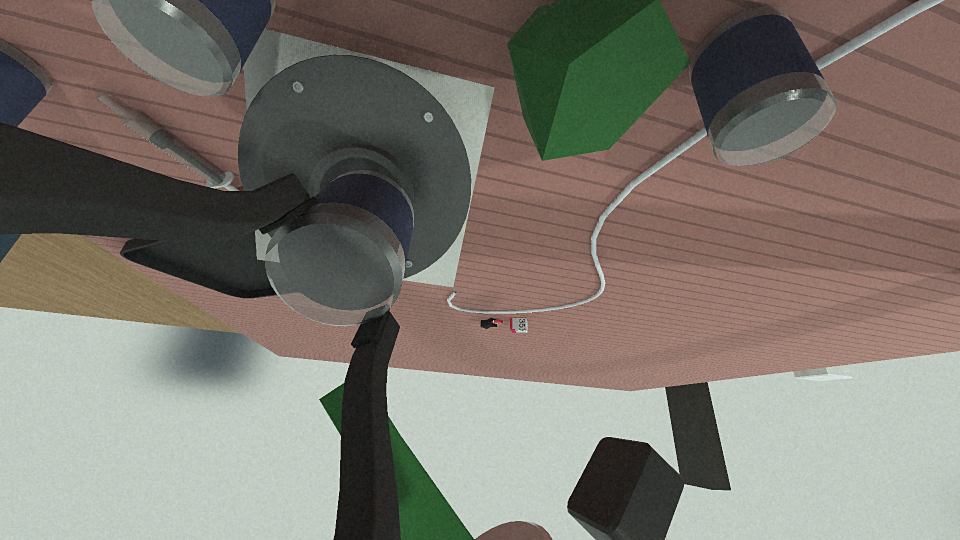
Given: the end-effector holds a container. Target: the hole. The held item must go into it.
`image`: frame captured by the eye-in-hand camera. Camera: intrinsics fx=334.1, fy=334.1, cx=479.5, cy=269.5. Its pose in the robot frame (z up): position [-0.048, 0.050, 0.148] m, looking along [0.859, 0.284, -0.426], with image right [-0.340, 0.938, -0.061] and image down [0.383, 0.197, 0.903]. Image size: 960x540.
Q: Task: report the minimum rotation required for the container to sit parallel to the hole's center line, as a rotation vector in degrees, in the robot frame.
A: [1, -3, 1]
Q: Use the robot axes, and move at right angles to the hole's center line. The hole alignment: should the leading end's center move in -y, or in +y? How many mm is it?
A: -y, 8 mm
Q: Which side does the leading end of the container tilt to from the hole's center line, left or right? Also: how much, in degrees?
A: 0 degrees
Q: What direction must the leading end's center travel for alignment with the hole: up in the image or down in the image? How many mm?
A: Down, 1 mm
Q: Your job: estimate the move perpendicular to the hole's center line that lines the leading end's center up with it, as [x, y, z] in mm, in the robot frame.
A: [3.2, -8.1, 1.8]
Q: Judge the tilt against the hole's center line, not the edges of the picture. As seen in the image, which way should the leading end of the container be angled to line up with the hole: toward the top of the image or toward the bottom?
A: bottom
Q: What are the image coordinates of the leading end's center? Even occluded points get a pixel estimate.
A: (369, 214)
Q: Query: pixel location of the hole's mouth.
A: (361, 200)
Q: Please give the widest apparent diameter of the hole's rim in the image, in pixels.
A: 88 px
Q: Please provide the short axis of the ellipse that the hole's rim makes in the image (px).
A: 76 px
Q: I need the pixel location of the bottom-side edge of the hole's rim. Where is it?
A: (367, 238)
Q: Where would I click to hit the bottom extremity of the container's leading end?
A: (375, 249)
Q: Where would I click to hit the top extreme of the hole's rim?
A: (354, 157)
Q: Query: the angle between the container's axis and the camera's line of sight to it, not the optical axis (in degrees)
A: 23 degrees
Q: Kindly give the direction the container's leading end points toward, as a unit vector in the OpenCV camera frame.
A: [-0.10, -0.48, 0.87]
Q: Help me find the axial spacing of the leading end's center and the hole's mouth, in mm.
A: 26 mm
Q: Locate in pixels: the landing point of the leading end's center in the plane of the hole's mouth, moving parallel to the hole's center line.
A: (380, 197)
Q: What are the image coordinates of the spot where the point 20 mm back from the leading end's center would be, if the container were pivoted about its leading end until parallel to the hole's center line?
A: (357, 231)
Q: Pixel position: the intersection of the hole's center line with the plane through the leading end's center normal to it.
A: (346, 217)
